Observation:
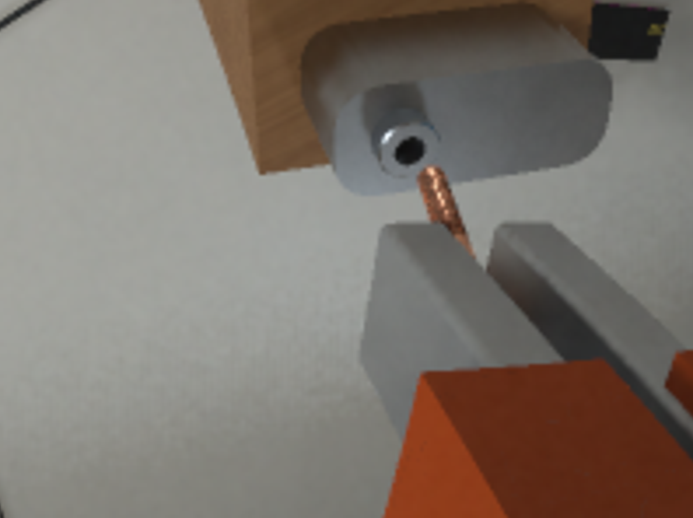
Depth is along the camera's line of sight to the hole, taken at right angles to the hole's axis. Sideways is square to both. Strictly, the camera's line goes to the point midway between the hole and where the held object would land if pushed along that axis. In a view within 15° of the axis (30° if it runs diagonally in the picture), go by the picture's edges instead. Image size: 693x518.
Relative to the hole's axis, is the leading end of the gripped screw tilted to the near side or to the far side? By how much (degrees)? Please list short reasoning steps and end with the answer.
If it were straight, the gripped screw would be seen about 40° from end-on
It's seen about 36° from end-on
Its rear end leans 40 - 36 = 4° to the near side, so its leading end points to the far side
So: far side, 4 degrees

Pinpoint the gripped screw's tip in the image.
(430, 177)

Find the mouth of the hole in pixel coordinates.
(410, 151)

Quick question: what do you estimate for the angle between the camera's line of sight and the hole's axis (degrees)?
38 degrees

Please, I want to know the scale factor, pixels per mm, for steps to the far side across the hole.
4.4

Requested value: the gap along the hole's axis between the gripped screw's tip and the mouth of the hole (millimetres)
10.0 mm

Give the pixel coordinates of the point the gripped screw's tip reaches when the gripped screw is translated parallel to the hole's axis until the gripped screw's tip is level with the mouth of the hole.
(411, 145)
